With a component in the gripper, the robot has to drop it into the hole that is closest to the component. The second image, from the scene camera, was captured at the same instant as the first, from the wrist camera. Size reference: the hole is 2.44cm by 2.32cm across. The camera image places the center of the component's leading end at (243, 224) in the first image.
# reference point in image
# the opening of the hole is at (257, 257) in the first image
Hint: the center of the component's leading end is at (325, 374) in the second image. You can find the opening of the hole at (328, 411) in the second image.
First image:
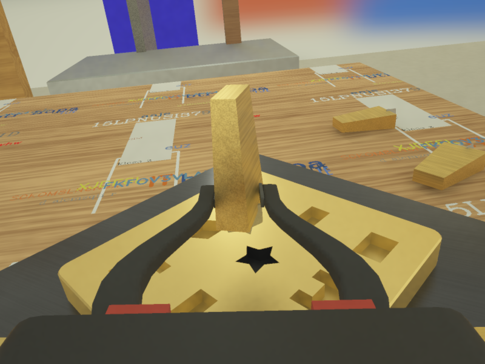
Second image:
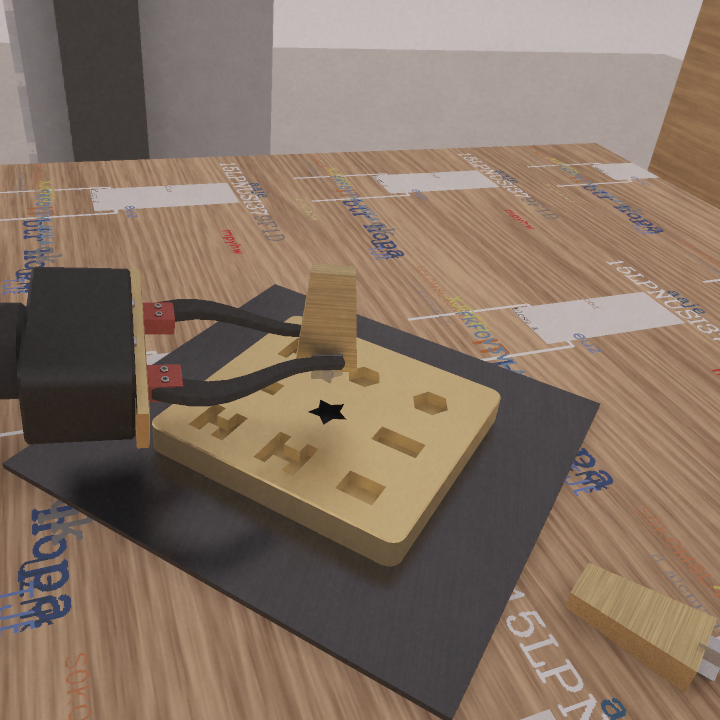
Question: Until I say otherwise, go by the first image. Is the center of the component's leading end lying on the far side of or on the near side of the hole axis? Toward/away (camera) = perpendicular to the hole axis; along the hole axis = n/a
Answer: Near side

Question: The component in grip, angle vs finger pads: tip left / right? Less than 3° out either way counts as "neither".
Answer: Right

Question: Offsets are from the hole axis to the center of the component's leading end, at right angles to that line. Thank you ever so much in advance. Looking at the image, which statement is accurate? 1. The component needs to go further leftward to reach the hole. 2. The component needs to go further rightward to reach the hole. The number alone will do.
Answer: 2

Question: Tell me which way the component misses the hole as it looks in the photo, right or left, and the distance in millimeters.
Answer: Left, 6.2 millimeters

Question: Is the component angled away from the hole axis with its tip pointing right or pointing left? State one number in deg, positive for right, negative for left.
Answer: 0

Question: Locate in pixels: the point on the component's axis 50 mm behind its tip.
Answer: (234, 133)

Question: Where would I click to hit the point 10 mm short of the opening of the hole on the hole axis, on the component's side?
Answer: (256, 242)

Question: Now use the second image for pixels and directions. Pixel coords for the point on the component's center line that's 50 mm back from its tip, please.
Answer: (331, 300)

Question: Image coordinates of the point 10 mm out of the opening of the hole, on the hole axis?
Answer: (329, 398)

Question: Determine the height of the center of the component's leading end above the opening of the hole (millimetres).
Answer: 23.7 mm

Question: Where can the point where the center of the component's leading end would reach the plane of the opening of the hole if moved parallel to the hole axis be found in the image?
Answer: (322, 405)

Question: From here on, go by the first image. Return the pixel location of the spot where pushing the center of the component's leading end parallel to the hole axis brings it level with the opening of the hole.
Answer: (246, 260)

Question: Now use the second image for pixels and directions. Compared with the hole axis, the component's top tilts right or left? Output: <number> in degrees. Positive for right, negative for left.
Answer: 0

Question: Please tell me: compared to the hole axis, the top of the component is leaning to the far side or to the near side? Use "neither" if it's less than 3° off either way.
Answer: neither
